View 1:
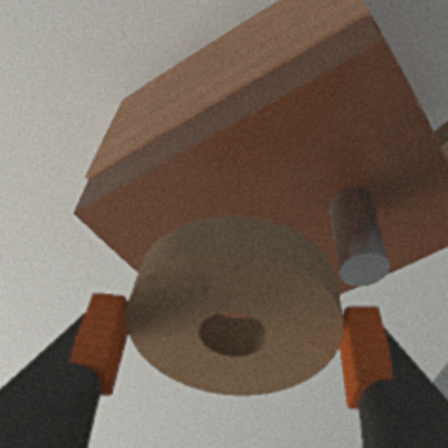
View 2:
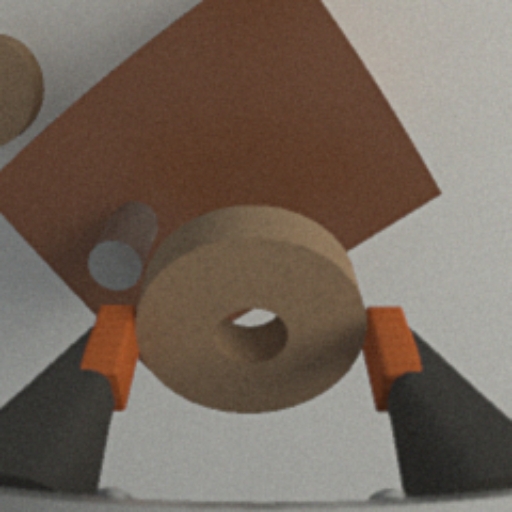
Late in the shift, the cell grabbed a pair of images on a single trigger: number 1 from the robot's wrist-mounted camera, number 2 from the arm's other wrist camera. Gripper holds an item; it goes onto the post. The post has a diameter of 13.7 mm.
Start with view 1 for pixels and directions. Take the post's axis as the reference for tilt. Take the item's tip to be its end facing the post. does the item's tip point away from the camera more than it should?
yes
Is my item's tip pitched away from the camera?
Yes.
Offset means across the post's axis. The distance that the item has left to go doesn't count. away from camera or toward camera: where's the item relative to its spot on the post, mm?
toward camera, 8.1 mm
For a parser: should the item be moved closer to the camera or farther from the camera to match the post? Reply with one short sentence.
It should be moved farther from the camera.
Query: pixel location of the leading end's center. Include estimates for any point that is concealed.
[237, 296]
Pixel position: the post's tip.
[364, 270]
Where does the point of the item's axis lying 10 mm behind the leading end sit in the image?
[234, 326]
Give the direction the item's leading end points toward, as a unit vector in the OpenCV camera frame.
[0.08, -0.39, 0.92]
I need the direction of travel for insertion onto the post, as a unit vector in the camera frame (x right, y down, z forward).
[0.06, -0.50, 0.86]
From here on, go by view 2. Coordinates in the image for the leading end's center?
[250, 300]
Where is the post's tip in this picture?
[114, 265]
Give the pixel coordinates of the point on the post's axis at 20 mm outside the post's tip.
[95, 307]
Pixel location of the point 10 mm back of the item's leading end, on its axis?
[251, 328]
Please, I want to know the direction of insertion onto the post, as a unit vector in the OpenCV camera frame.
[0.01, -0.51, 0.86]
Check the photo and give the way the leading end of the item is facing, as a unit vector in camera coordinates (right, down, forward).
[-0.02, -0.61, 0.79]
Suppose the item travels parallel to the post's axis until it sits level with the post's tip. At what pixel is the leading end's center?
[250, 275]
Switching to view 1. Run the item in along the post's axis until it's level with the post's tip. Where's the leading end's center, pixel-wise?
[239, 261]
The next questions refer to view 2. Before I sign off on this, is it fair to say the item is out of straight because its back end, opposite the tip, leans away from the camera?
Yes
